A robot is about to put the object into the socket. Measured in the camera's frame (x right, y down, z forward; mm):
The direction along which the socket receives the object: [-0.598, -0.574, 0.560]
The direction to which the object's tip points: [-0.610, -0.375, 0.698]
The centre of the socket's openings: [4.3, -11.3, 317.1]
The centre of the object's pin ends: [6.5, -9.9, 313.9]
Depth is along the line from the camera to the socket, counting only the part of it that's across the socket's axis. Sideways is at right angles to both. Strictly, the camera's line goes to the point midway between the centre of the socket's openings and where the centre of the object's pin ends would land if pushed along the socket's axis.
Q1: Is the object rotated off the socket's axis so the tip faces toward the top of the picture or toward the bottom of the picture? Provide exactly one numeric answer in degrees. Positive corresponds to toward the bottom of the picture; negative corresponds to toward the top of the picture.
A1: 9

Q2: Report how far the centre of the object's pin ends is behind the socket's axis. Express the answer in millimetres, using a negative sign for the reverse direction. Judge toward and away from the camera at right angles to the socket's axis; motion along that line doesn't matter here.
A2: -1.2

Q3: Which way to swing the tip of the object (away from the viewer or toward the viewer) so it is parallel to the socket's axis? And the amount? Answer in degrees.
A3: 10 deg toward

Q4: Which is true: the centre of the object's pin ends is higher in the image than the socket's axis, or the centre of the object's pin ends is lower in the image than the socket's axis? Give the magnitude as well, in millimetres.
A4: 0.7 mm higher
